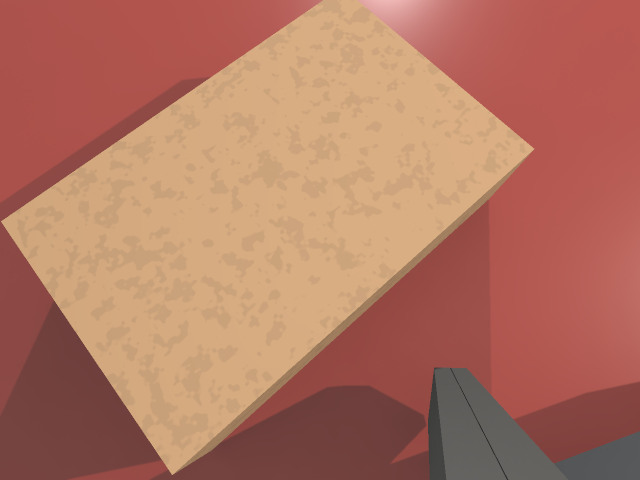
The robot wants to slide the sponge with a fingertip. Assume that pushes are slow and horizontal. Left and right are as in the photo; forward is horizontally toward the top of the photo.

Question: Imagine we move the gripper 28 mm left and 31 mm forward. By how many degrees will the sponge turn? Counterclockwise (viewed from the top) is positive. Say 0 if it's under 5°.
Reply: 0

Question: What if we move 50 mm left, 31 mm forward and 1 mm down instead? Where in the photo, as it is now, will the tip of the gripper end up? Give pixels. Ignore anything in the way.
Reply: [237, 262]
